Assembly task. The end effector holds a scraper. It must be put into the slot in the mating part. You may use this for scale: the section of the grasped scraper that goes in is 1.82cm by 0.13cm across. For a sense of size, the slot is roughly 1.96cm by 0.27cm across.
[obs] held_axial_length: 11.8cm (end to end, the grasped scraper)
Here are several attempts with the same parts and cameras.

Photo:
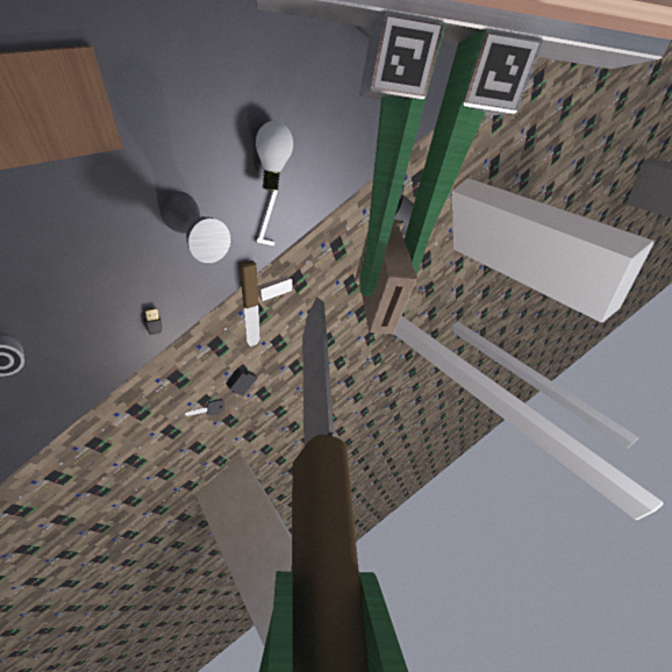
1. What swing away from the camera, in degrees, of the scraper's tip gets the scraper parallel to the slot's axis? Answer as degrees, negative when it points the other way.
0

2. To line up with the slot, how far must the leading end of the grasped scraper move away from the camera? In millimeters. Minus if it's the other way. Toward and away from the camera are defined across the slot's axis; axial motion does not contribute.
11.2

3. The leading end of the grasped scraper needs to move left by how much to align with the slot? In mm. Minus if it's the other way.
-29.2
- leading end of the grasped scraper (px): (312, 306)
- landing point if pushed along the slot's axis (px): (311, 299)
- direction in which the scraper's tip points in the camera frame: [0.02, -0.78, 0.62]

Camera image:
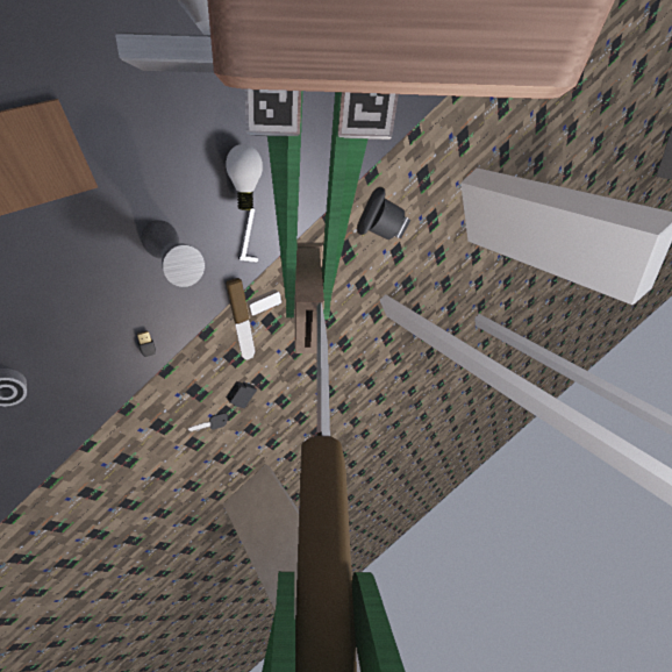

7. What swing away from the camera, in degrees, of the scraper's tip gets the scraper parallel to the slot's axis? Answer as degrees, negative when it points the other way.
-1

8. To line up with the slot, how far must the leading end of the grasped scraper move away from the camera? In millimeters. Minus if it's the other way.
8.8

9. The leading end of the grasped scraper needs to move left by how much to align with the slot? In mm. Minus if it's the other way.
5.7
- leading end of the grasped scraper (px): (322, 312)
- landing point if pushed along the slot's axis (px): (322, 311)
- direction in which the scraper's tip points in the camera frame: [0.05, -0.76, 0.64]
